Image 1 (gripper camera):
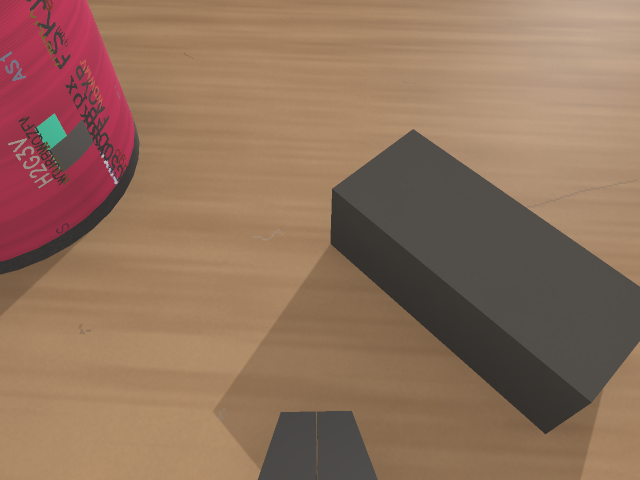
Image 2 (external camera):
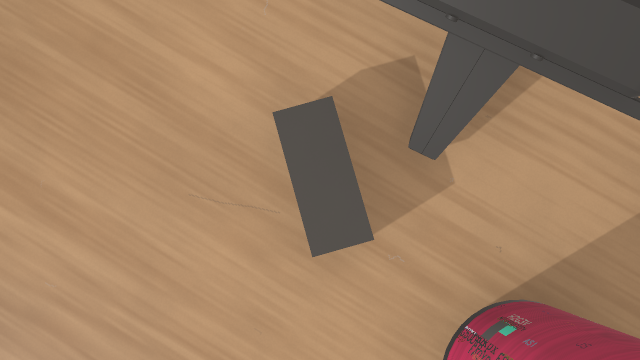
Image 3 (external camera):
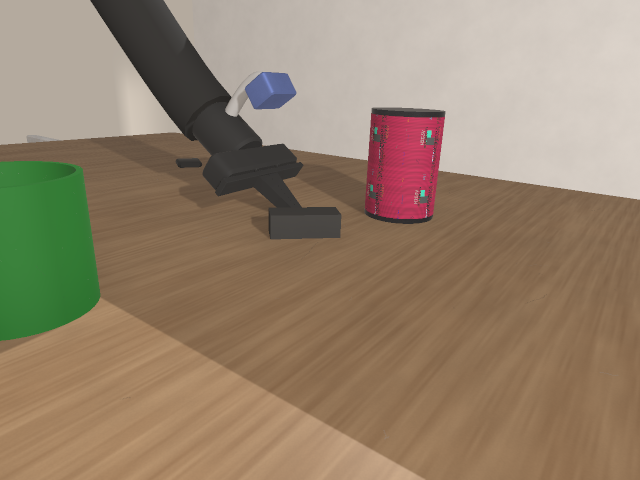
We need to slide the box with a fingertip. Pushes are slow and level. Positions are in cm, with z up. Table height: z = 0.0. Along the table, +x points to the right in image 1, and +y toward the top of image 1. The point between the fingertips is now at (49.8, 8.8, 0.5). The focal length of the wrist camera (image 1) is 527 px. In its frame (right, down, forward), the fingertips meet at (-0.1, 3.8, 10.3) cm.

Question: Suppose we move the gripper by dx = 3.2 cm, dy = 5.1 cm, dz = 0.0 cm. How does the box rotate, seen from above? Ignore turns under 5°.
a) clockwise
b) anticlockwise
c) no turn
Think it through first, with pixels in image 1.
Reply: The push goes from (316, 433) to (447, 222).
In image 1, it goes mostly up.
The center of mass is at (474, 270). Projected to the push's height, it's at (467, 283).
The push's line passes left of the center of mass.
Pushing up, left of the center of mass, turns it clockwise.
Answer: a

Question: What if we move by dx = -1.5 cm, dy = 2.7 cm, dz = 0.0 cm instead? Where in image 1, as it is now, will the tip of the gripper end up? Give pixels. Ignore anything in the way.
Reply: (251, 309)

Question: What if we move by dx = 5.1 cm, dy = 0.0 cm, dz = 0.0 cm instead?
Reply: (579, 433)
